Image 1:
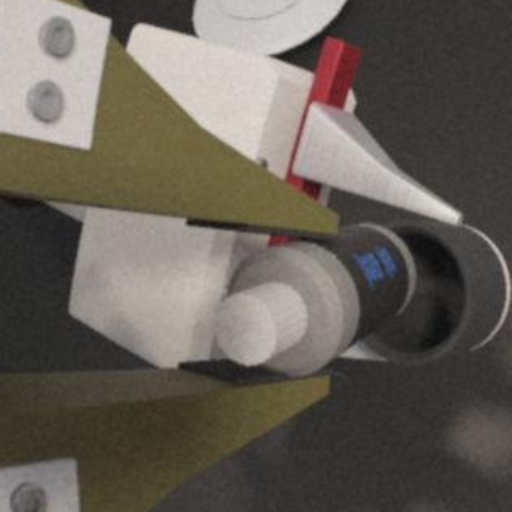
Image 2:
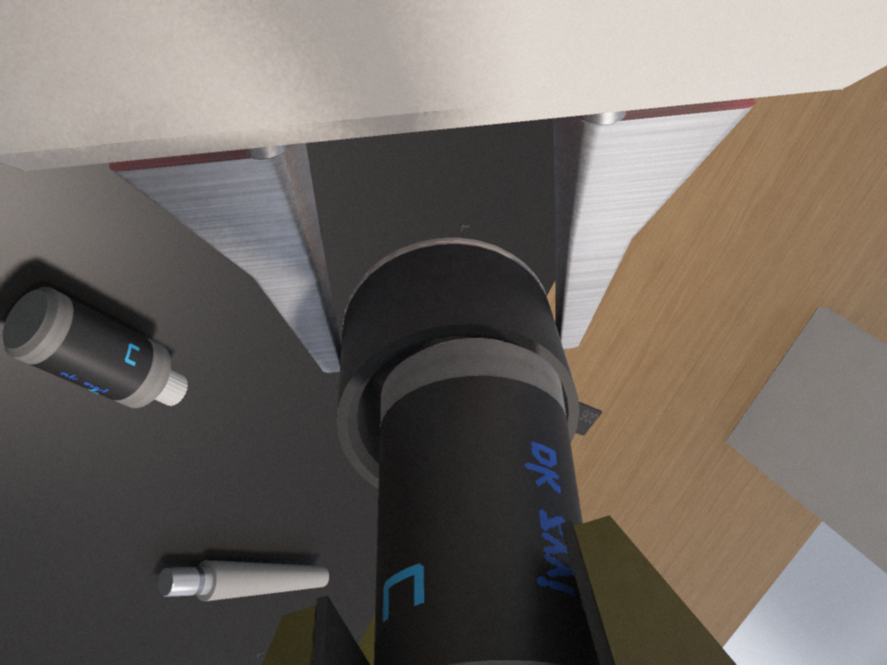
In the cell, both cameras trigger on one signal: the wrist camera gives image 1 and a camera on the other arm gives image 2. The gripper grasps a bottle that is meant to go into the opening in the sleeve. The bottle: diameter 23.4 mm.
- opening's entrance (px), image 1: [405, 292]
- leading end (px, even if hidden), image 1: [370, 272]
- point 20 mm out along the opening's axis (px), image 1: [359, 297]
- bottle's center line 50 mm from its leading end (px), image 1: [275, 315]
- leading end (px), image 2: [470, 385]
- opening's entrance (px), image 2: [458, 423]
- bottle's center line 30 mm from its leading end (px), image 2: [484, 608]
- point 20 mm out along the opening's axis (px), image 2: [472, 534]
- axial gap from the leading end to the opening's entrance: 2.8 mm
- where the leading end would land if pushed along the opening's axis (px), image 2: [468, 372]
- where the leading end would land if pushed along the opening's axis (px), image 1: [376, 272]
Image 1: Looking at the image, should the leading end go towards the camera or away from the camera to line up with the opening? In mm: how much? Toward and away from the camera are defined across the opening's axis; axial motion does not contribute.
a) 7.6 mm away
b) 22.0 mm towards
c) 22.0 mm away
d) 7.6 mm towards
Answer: d
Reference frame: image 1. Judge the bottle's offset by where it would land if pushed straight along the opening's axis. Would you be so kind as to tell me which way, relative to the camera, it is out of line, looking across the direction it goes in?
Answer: Away from the camera
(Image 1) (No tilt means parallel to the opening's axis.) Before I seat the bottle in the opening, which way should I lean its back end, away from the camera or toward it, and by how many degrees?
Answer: Away from the camera, by 12 degrees.
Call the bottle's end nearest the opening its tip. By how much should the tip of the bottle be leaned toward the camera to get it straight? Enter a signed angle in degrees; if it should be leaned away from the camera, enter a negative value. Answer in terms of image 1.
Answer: 12°
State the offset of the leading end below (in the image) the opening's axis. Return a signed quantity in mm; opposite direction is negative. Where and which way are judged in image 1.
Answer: -5.2
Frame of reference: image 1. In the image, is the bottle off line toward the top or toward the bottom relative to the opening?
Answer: Toward the top
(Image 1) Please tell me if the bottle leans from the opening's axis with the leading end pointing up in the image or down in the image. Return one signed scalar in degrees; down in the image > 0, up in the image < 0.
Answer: -8
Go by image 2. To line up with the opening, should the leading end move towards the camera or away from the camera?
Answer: away
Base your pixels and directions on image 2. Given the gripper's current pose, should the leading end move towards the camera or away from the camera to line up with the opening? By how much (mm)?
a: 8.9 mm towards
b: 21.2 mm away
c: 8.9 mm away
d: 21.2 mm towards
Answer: c
